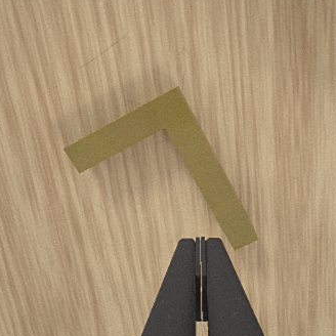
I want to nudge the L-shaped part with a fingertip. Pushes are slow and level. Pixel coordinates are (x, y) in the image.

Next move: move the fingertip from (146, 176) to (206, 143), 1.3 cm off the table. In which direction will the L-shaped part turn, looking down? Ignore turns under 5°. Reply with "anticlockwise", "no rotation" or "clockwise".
no rotation

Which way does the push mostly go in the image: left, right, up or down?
right
